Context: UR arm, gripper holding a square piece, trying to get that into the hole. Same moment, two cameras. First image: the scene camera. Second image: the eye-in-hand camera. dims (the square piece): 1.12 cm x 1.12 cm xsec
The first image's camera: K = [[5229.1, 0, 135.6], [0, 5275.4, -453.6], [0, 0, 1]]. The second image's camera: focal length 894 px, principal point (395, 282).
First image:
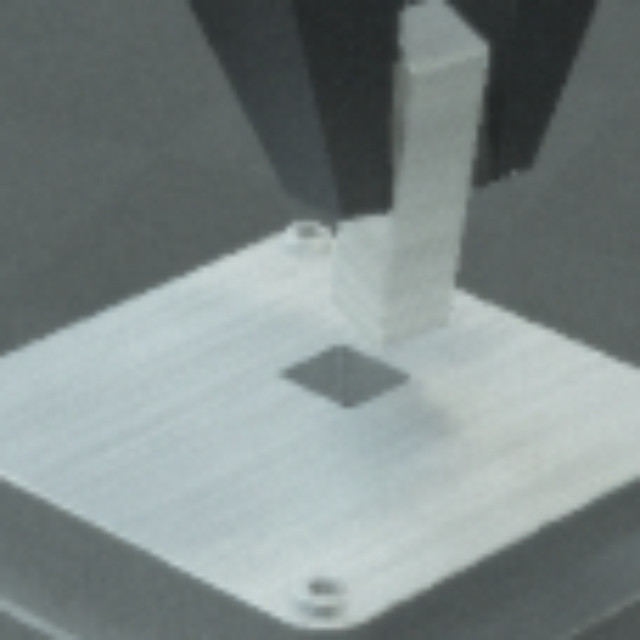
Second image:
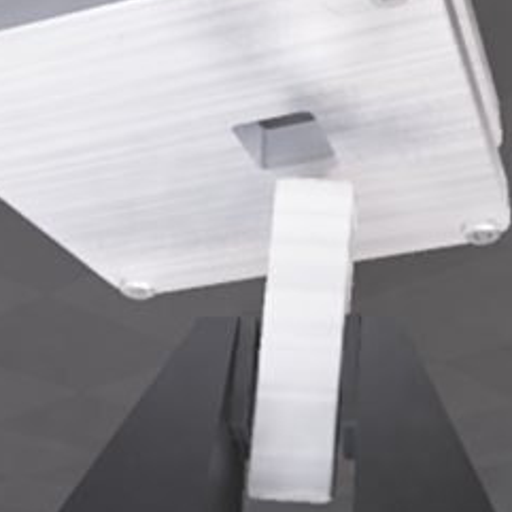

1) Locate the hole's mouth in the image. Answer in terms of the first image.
(345, 375)
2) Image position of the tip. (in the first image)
(388, 315)
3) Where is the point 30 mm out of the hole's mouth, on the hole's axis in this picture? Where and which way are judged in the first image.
(358, 157)
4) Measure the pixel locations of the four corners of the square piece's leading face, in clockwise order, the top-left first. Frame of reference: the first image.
(334, 302), (399, 280), (442, 328), (376, 351)
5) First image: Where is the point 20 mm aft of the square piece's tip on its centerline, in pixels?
(405, 192)
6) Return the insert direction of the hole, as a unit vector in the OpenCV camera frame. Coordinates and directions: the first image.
[-0.04, 0.95, 0.31]
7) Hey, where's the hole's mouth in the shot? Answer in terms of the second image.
(284, 142)
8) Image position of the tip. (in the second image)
(318, 189)
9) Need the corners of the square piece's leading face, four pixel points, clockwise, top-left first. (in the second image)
(281, 176), (349, 180), (353, 201), (289, 197)
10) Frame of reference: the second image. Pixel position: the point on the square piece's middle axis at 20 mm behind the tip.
(307, 320)
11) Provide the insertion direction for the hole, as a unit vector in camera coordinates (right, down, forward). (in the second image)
[-0.04, -0.90, 0.44]
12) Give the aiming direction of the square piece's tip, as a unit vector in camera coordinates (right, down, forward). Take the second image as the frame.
[0.06, -0.97, 0.22]
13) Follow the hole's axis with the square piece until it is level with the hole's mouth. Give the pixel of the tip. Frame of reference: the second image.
(318, 146)
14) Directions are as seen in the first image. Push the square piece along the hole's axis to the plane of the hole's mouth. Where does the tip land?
(384, 371)
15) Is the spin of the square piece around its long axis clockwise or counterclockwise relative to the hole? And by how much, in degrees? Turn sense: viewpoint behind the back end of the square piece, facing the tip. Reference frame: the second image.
15° clockwise
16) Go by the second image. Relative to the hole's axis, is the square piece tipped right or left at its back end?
Left
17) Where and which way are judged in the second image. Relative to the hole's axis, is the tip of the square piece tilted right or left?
Right
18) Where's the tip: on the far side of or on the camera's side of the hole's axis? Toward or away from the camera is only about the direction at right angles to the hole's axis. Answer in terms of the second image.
Far side
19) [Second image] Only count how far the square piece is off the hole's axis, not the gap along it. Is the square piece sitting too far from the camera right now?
Yes
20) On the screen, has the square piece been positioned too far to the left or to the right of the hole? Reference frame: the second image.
It has been positioned too far to the right.
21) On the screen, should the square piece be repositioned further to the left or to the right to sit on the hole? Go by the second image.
It should be repositioned further to the left.
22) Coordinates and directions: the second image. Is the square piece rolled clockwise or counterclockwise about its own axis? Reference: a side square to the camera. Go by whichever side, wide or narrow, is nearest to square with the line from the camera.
Counterclockwise
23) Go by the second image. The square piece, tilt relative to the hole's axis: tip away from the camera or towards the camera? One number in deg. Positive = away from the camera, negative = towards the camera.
-14
